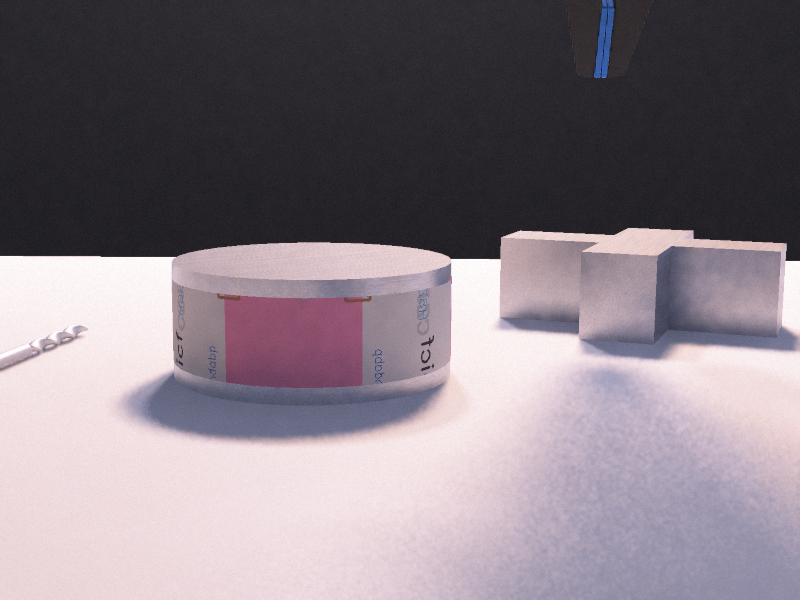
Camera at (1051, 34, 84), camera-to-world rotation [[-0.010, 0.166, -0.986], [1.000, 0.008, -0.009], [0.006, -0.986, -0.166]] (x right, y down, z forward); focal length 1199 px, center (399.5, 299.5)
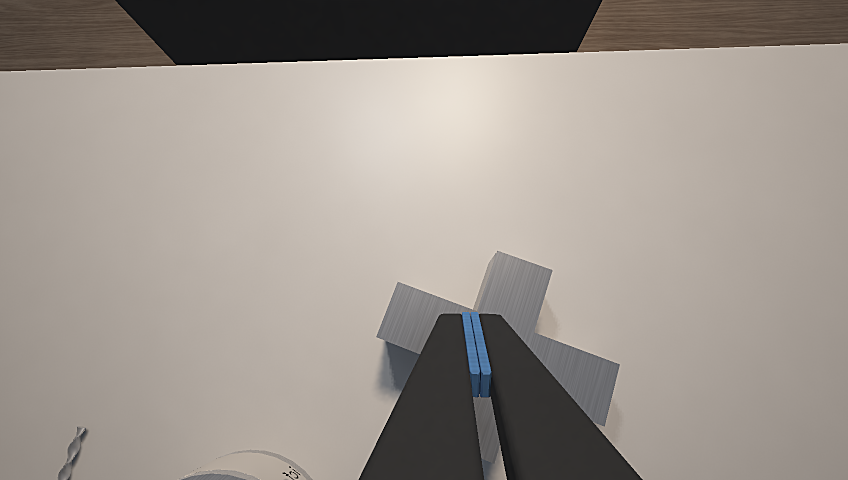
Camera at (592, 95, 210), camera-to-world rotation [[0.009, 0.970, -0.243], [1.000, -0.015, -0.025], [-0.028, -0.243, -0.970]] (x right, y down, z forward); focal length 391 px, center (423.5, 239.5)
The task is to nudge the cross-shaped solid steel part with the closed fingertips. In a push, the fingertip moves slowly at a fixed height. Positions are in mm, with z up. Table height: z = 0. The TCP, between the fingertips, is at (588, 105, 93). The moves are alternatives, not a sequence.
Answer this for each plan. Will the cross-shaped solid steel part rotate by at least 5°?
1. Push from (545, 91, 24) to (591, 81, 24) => Yes
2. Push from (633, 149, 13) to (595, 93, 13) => Yes
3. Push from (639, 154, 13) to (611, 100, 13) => Yes
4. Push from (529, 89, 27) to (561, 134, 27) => Yes
